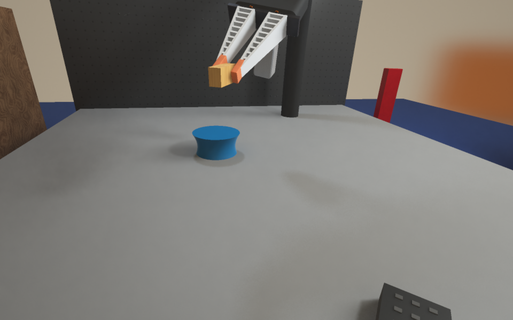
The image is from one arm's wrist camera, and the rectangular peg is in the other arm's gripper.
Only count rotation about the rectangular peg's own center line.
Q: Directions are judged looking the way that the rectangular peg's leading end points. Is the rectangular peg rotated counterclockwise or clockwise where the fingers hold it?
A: clockwise

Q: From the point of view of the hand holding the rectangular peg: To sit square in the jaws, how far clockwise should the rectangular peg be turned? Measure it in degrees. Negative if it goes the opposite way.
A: -9
